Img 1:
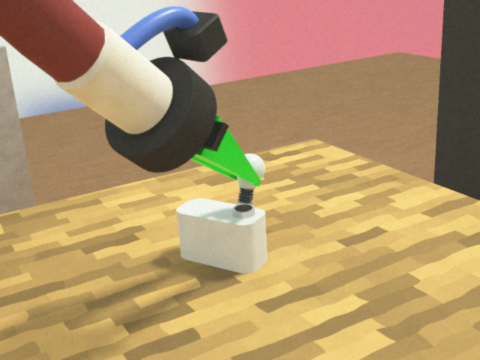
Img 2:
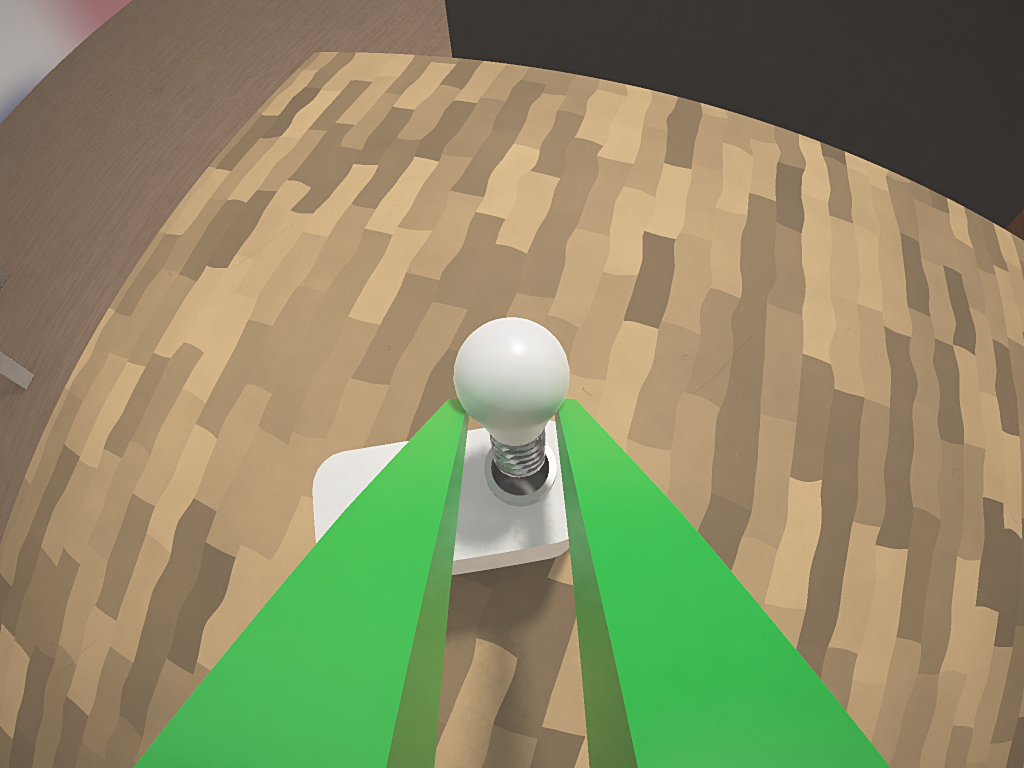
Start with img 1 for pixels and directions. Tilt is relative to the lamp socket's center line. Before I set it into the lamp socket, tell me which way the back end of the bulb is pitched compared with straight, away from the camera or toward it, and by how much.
Away from the camera by 17°
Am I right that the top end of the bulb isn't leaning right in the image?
No
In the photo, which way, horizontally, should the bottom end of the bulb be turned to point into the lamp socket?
Right
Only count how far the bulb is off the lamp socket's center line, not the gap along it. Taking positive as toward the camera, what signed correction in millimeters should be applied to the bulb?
+1.4 mm
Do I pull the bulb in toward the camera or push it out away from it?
Pull it in toward the camera, 1.4 mm.
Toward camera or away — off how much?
1.4 mm away from the camera.
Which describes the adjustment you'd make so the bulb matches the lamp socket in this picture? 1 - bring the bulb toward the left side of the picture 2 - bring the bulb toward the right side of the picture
1
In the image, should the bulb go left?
Yes
